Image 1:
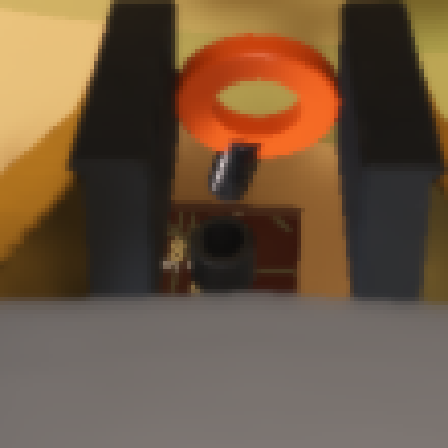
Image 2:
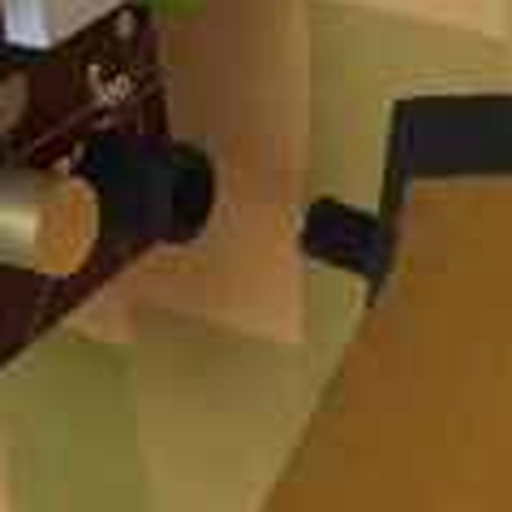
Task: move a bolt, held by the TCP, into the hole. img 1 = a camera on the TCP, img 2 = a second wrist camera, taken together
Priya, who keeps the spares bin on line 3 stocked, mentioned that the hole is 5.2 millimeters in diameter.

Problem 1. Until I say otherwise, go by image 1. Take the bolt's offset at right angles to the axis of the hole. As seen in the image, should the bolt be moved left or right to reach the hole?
Left
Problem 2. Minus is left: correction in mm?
-1 mm
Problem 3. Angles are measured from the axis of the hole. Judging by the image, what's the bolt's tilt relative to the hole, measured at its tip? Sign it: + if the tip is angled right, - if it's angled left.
-12.0°
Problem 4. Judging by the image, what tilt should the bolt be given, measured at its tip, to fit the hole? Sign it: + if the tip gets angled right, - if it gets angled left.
12.0°
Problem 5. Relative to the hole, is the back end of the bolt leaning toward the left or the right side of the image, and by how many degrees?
Toward the right side, 12.0 degrees
